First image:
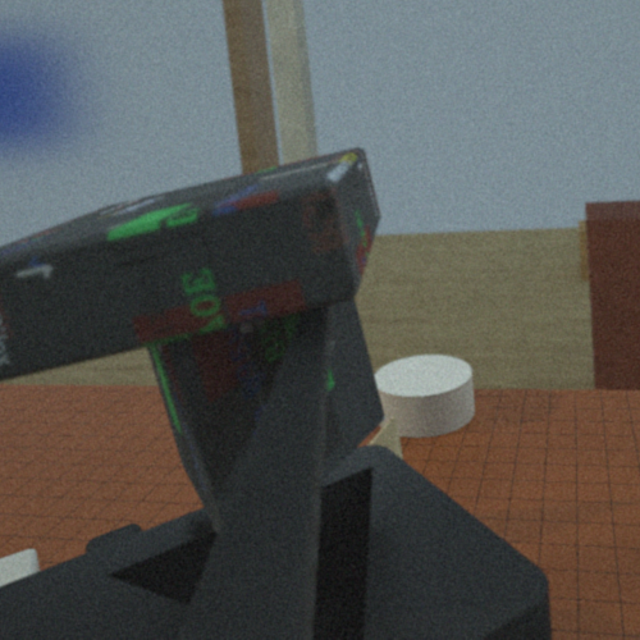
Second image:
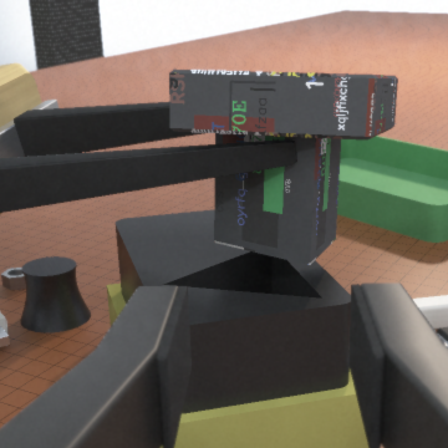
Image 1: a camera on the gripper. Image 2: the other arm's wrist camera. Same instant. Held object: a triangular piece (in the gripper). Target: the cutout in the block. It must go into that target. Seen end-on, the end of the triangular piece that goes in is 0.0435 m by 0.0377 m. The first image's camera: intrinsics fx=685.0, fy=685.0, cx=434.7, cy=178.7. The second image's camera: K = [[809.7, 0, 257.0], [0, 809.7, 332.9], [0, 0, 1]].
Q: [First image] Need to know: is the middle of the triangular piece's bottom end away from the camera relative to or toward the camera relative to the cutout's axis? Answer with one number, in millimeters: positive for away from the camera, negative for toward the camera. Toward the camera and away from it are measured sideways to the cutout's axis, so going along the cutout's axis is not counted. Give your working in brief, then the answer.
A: The first image: leading end at (270, 475), cutout at (282, 555)
The second image: leading end at (286, 248), cutout at (252, 273)
Let g be the gap along the axis, d the offset away from the first image's camera, and s the offset to the right in the first image
s ≈ -0.4 mm
In the first image it looks 13.7 mm out along the axis: 0.83 g + 0.56 d = 13.7
In the second image it looks 11.4 mm across the axis (right is positive): 1.0 d - 0.01 s = 11.4
Solving: g = 8.8 mm, d = 11.4 mm
Answer: 11.4
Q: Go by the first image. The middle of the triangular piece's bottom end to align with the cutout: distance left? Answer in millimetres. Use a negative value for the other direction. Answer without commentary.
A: -0.4
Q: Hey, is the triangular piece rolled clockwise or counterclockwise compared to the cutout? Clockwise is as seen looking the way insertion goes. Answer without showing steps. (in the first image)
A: Clockwise
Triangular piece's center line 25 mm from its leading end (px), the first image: (235, 353)
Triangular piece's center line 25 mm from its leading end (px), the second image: (289, 171)
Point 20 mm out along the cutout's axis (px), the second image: (251, 216)
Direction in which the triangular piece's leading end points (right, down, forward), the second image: [-0.03, 0.95, 0.30]
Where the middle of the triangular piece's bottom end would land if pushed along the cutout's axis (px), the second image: (286, 273)
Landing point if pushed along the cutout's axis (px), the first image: (275, 518)
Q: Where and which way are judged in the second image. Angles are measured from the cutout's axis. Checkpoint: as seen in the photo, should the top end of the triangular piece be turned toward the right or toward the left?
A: left
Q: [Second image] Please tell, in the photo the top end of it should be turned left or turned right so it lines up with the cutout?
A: left
